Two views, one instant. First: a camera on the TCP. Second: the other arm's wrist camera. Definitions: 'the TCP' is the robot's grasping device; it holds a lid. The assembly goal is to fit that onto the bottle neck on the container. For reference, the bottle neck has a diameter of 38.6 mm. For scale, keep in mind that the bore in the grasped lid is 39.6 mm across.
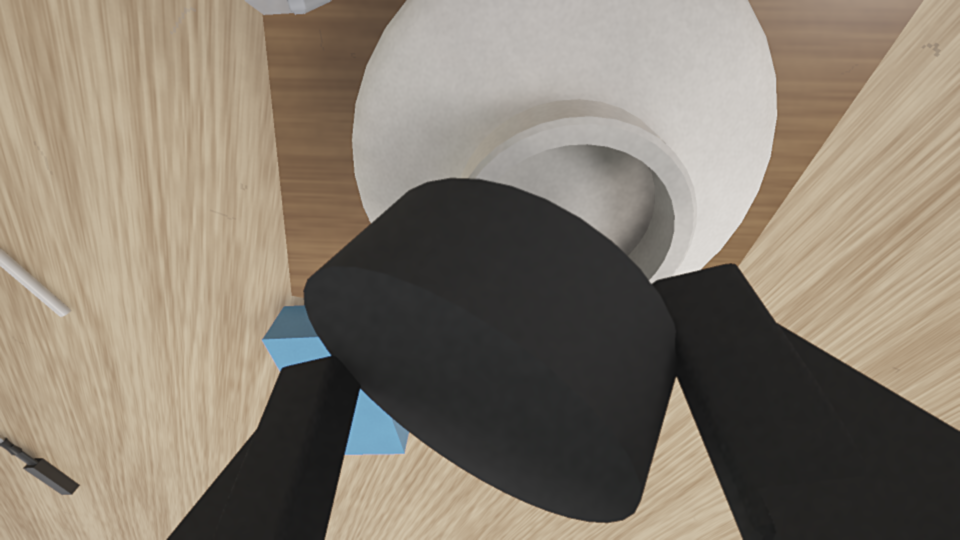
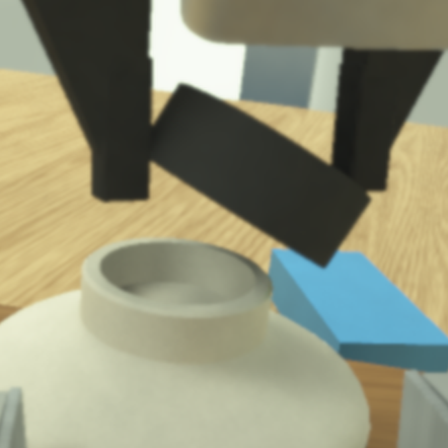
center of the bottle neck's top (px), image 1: [570, 242]
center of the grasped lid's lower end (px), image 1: [510, 314]
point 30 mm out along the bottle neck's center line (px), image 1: [612, 401]
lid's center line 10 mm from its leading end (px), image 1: [474, 369]
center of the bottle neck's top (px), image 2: [177, 270]
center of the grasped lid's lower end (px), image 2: [228, 209]
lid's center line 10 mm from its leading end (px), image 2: [256, 167]
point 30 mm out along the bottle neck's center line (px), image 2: [191, 123]
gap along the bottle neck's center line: 12.2 mm
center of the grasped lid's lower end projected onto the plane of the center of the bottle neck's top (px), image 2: [221, 264]
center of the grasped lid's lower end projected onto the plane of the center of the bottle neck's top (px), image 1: [508, 265]
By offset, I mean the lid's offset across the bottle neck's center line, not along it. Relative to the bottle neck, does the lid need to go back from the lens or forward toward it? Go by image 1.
Forward toward the lens, 2.8 mm.
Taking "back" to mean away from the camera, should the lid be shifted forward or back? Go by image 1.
forward
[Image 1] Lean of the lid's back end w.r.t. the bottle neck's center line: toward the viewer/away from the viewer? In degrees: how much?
6.1° away
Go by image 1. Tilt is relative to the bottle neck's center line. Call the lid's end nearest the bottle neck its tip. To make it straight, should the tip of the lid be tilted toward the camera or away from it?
The tip should be tilted 6.1° away from the camera.
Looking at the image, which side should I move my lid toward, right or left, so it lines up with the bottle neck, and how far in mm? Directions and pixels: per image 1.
Right, 10.4 mm
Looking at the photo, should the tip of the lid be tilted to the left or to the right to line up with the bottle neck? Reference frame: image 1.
To the left.
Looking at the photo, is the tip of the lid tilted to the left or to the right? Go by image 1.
To the right.
